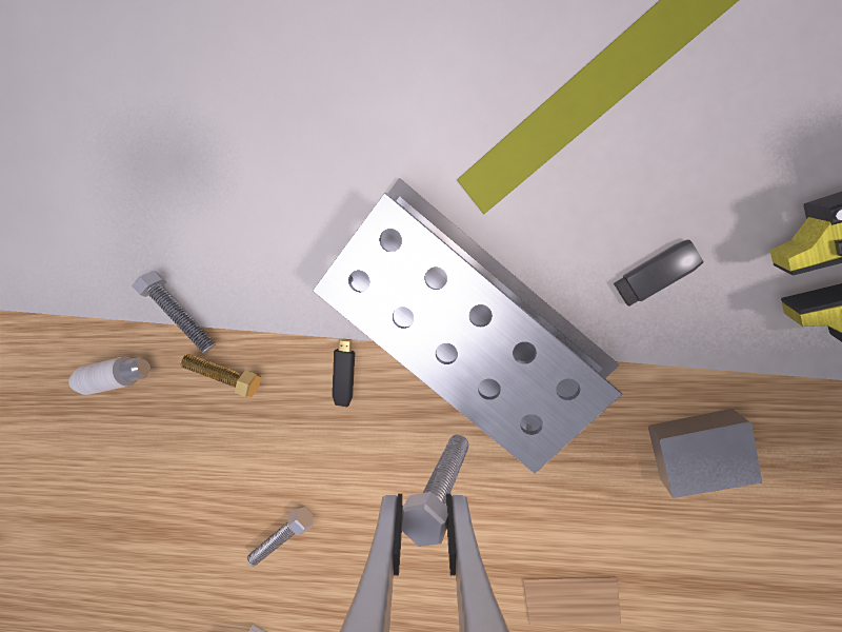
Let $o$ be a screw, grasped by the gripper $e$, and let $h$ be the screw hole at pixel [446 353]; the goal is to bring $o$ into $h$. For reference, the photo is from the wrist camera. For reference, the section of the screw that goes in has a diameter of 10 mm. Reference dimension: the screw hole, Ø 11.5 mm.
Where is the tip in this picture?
[459, 443]

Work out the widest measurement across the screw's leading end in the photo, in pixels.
21 px

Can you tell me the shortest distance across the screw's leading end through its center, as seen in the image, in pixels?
17 px

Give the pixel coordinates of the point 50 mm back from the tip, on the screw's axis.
[428, 509]

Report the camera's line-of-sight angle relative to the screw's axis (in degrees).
31.4 degrees

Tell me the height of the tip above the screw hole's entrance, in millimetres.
19.5 mm

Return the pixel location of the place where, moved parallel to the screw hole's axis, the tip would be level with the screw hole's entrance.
[461, 424]

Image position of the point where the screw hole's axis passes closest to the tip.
[442, 366]

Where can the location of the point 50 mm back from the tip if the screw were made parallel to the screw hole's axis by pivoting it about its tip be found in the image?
[450, 514]

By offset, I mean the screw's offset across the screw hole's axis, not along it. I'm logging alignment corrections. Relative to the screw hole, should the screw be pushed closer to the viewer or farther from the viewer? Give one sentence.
It should be pushed closer to the viewer.

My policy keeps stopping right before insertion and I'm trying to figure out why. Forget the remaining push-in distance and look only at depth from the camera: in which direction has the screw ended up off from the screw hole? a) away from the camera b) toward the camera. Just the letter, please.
a

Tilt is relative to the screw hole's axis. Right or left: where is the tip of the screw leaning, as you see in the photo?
right

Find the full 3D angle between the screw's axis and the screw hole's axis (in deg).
9.2 degrees
